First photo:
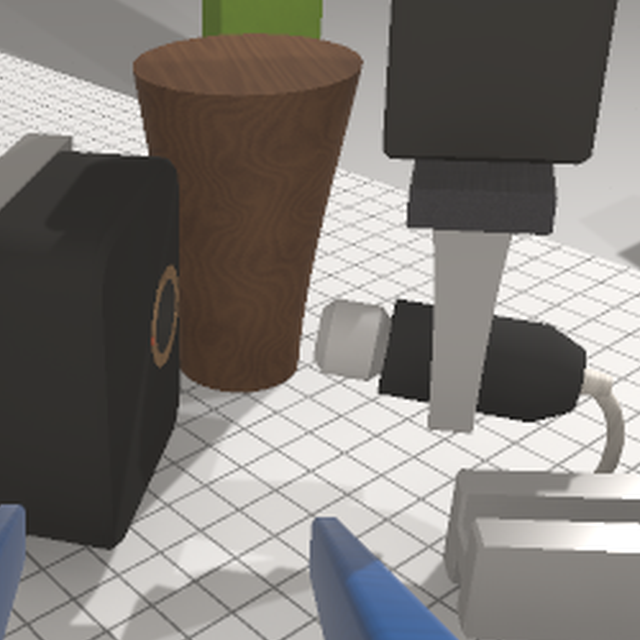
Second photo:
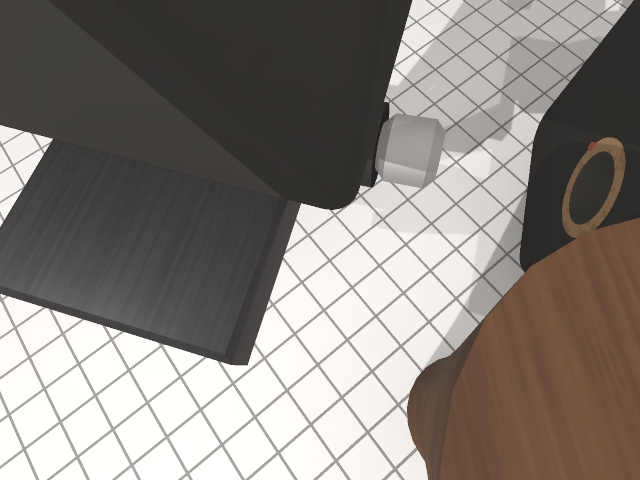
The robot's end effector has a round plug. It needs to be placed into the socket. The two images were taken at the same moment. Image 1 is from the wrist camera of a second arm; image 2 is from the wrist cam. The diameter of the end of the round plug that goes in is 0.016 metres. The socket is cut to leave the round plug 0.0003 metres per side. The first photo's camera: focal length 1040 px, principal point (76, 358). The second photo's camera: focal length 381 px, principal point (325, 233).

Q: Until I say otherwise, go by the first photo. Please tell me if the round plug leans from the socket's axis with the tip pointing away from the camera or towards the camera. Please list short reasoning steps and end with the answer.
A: If it were straight, the round plug would be seen about 85° from end-on
It's seen about 87° from end-on
Its tail end leans 87 - 85 = 2° away from the camera, so its tip points towards the camera
So: Towards
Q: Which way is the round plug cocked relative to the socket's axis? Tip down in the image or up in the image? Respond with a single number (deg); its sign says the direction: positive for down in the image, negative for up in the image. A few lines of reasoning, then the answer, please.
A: Tip at (318, 333)
50 mm back along its center line: (573, 379)
If it were straight, that would be at (578, 362)
The difference has a component of 17.6 px down in the image
At about 5.09 px/mm, that's 17.6 / 5.09 = 3.5 mm
Its tail end leans asin(3.5 / 50) = 4° that way, so its tip points up in the image
So: -4
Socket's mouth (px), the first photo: (165, 316)
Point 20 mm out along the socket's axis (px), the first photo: (256, 326)
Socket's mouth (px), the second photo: (589, 188)
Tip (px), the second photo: (439, 156)
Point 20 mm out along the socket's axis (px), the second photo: (497, 168)
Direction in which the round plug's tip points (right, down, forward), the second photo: [0.96, 0.21, -0.20]
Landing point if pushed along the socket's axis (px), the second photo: (589, 188)
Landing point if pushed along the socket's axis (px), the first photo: (165, 316)
